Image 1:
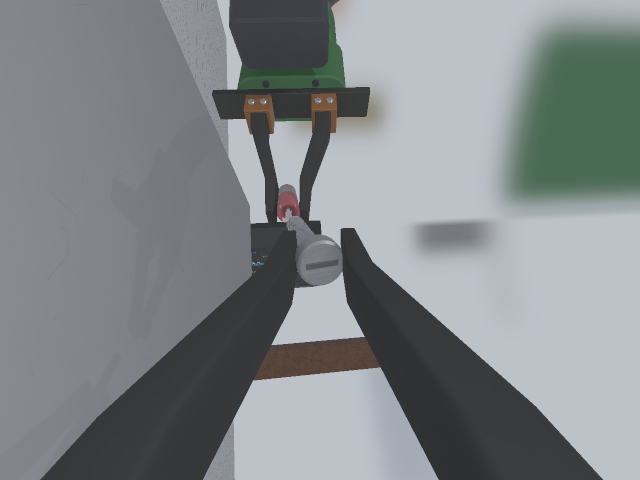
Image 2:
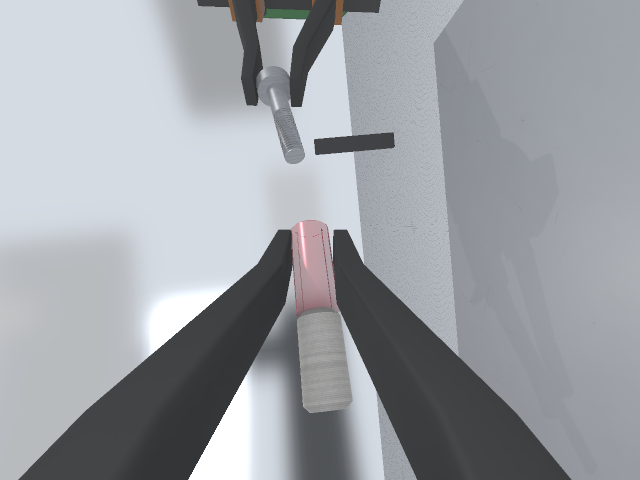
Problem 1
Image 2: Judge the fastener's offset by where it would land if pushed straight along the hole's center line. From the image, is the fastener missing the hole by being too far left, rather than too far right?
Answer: Yes
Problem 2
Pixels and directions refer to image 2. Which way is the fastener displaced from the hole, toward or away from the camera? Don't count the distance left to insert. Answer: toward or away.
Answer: toward
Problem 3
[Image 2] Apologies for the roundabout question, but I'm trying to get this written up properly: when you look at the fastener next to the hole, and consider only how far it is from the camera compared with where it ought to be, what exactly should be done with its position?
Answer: Move it farther from the camera
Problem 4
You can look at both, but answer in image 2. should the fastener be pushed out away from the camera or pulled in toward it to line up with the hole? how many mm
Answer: pushed out away from the camera, 2.9 mm
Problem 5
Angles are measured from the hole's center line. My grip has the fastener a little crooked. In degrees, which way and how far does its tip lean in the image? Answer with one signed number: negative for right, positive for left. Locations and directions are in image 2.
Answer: -8°
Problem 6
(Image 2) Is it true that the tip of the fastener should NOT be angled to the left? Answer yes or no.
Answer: no
